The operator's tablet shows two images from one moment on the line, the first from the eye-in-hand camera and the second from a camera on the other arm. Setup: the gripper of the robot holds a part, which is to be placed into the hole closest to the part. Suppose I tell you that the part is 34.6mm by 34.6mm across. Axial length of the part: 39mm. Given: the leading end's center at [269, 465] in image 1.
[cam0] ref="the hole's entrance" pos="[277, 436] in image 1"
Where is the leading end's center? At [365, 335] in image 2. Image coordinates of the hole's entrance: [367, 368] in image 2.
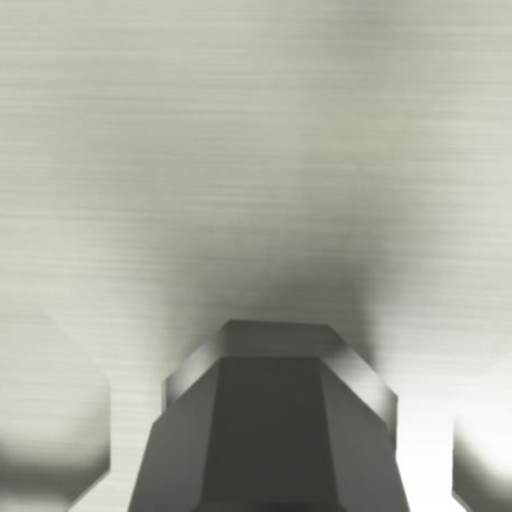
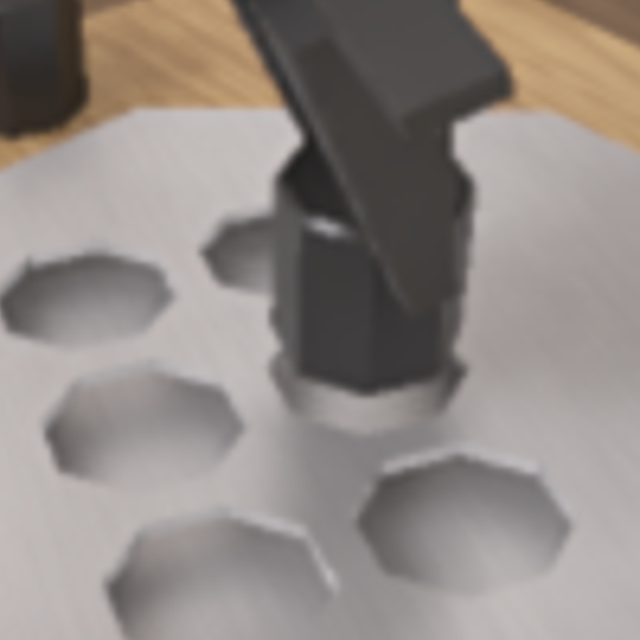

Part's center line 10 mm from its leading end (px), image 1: [269, 504]
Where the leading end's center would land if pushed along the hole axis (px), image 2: [365, 367]

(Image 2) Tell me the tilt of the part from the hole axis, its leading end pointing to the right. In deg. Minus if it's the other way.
-2

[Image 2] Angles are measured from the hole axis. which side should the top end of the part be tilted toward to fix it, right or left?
left

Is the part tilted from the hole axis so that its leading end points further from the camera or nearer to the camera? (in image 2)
Further
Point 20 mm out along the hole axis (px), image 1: [262, 510]
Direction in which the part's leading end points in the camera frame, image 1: [0.00, -0.08, 1.00]

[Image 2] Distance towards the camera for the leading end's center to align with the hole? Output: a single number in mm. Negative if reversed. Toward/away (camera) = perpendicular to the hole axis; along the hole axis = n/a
0
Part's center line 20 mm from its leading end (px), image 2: [370, 257]
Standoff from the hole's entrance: 8 mm
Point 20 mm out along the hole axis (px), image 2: [367, 286]
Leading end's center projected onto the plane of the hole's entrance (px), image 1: [274, 438]
